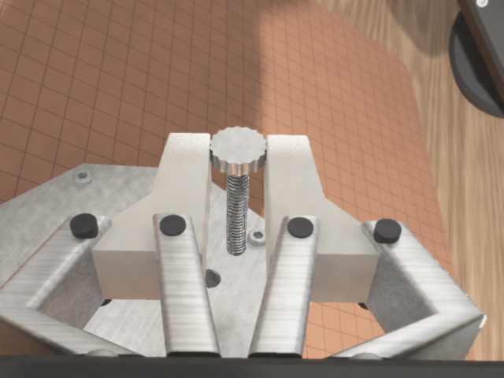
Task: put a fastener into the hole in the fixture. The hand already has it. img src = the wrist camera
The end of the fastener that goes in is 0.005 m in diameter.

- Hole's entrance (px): [208, 278]
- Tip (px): [236, 249]
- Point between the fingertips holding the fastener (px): [238, 159]
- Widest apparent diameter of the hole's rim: 21 px
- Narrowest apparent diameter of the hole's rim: 17 px
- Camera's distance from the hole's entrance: 16.4 cm
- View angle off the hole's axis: 40°
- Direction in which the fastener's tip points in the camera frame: [-0.03, 0.71, 0.70]
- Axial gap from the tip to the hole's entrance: 16.7 mm
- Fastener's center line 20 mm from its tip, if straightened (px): [245, 188]
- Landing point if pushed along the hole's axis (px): [229, 291]

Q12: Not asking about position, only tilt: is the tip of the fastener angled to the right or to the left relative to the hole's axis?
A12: Right

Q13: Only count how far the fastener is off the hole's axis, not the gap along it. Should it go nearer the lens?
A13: No

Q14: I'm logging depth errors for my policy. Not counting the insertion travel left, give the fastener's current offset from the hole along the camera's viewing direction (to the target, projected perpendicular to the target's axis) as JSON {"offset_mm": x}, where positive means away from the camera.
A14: {"offset_mm": -3.6}

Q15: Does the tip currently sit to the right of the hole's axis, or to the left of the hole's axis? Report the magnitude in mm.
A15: 5.9 mm right

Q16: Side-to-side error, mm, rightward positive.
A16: 5.9 mm

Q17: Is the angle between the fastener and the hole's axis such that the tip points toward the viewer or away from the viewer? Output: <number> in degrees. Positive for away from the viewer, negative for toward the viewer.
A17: 3

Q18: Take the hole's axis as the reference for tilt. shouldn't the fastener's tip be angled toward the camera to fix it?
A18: yes
